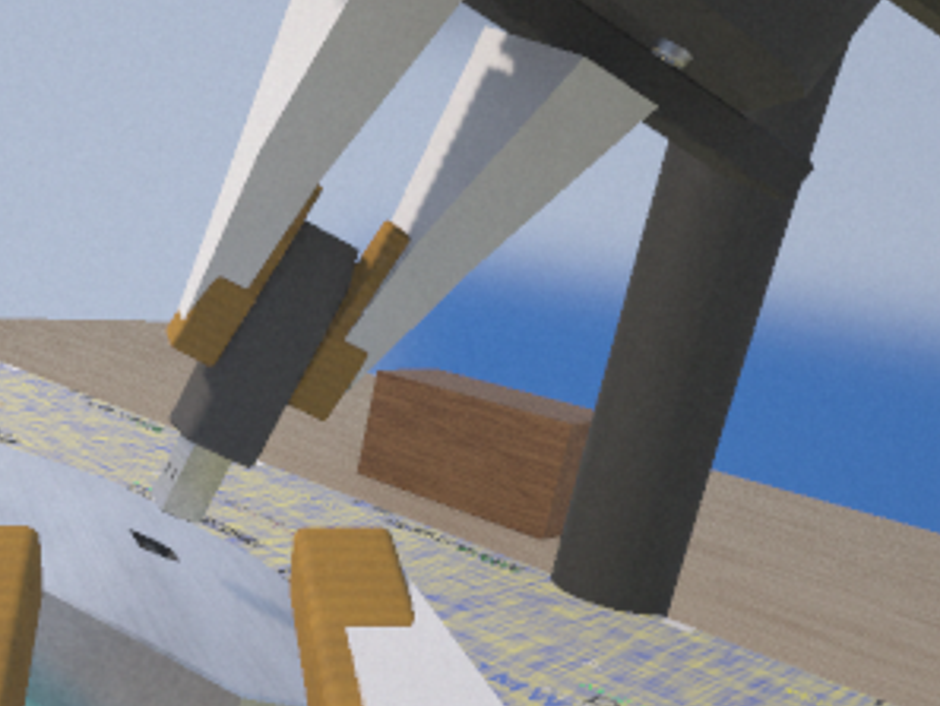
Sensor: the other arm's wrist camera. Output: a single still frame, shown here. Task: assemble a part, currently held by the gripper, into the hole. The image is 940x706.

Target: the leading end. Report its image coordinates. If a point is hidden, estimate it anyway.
(174,511)
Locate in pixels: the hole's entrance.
(155,546)
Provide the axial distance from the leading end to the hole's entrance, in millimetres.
6.5 mm
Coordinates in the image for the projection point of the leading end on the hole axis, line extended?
(173,511)
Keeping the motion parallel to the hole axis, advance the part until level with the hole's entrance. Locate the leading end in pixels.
(155,546)
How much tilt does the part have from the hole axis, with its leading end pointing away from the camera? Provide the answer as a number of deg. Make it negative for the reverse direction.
0
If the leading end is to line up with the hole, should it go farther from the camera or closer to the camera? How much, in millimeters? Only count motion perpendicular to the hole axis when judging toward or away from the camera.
Can't tell exactly from this view: probably between 7.0 mm closer and 3.0 mm farther. I'd look again from closer, or from another side.
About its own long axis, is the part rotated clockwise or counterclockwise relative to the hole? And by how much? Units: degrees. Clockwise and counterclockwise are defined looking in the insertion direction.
Hard to tell from this view: probably between 13° clockwise and 17° counterclockwise. A closer look or another angle would help.
